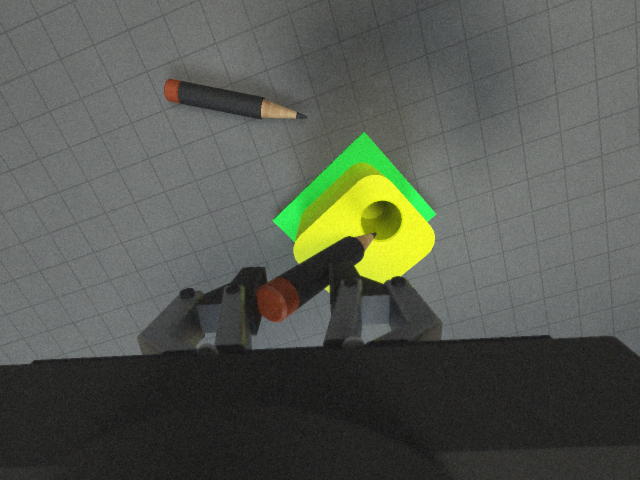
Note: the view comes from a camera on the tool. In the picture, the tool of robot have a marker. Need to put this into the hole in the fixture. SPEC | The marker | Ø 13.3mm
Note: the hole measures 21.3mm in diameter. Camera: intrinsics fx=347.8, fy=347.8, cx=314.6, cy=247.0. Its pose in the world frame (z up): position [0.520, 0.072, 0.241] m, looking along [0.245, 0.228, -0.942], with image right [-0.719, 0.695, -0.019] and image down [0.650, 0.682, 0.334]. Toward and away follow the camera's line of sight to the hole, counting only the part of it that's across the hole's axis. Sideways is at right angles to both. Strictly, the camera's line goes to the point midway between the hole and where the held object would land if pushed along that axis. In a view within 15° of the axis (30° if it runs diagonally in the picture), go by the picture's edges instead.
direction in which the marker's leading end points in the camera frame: [0.53, -0.29, 0.80]
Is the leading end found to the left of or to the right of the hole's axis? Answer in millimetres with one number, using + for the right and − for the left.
-5.8
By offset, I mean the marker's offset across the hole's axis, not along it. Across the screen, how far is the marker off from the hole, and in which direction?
5.8 mm to the left
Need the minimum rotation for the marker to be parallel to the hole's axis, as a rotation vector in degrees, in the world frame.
[-21, -23, 0]
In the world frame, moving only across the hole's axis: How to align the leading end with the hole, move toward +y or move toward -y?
-y
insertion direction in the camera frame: [0.02, -0.33, 0.94]
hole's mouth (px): [381, 221]
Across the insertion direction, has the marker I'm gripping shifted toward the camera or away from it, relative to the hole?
It has shifted away from the camera.
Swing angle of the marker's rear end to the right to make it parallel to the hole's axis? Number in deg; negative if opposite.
27
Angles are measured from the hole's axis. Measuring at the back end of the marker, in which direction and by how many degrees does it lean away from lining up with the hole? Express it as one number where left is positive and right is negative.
+27°
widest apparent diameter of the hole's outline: 42 px
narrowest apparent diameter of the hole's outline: 39 px
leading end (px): [375, 233]
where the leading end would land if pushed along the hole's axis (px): [375, 233]
